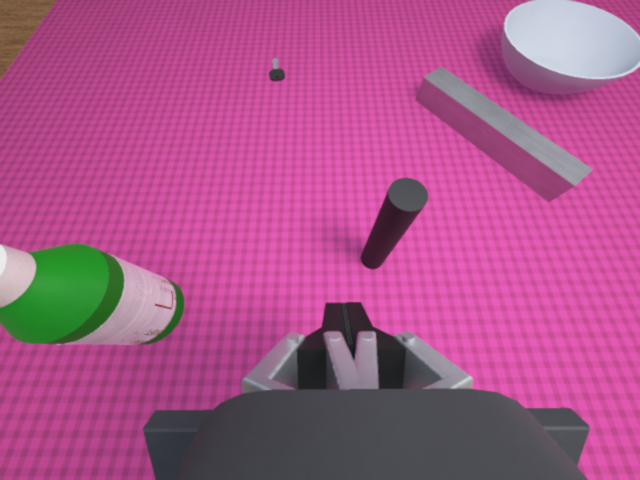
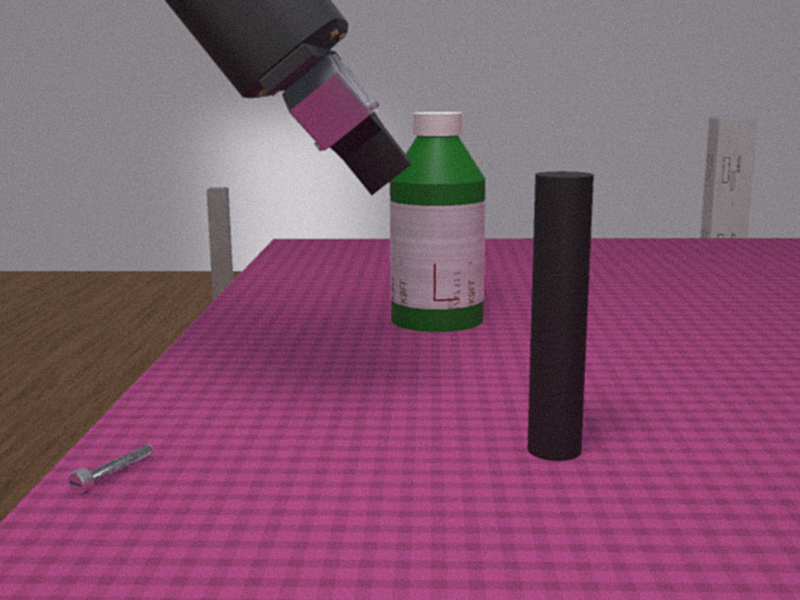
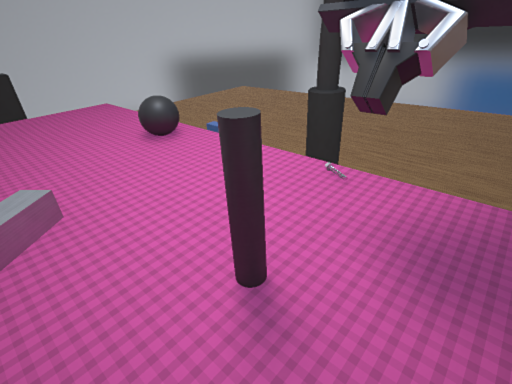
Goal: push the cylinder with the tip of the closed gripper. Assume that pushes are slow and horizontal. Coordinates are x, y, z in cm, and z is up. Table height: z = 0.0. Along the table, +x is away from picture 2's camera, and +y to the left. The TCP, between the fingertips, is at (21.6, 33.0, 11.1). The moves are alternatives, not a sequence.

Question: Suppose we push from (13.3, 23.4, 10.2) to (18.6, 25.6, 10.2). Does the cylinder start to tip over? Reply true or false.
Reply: true

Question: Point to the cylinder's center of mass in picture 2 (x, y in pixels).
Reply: (559, 317)

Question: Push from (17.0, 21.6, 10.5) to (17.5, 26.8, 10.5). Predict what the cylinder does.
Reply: It starts to tip over.

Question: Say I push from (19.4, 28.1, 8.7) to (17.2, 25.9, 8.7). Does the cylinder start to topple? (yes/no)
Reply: yes

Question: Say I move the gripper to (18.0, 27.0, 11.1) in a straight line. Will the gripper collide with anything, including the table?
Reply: Yes
